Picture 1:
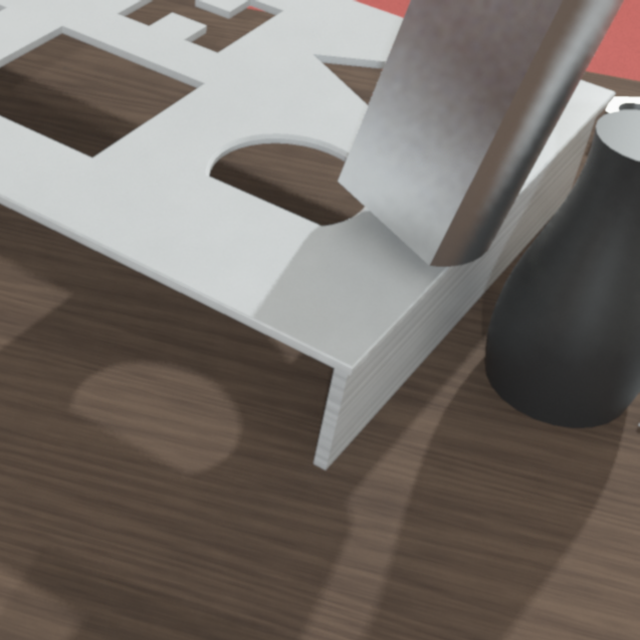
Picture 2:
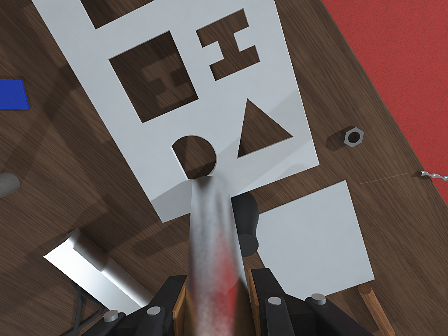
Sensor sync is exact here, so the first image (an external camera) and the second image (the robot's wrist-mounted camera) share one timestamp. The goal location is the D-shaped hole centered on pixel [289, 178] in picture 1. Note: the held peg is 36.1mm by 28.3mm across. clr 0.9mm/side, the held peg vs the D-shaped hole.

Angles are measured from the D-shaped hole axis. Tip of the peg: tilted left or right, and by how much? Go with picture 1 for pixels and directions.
Left by 9°
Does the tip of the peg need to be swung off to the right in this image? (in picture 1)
Yes.
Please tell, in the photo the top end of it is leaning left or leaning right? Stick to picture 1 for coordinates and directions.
right
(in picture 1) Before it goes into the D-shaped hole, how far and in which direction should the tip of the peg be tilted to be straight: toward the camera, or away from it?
3° toward the camera
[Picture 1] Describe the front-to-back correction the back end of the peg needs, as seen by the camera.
Leaning away from the camera
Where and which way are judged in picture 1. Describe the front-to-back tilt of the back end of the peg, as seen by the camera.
Leaning toward the camera
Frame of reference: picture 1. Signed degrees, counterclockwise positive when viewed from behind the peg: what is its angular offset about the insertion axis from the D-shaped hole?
-17
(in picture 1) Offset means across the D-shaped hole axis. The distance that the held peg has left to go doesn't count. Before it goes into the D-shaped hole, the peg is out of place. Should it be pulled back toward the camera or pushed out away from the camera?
Pushed out
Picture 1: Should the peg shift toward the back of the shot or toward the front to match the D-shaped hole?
Toward the back
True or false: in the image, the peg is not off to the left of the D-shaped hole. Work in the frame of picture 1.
True
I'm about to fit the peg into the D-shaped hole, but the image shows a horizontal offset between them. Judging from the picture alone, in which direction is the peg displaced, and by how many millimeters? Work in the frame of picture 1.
Right, 28.8 mm.
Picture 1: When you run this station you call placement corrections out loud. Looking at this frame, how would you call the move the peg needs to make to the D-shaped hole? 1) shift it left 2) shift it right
1
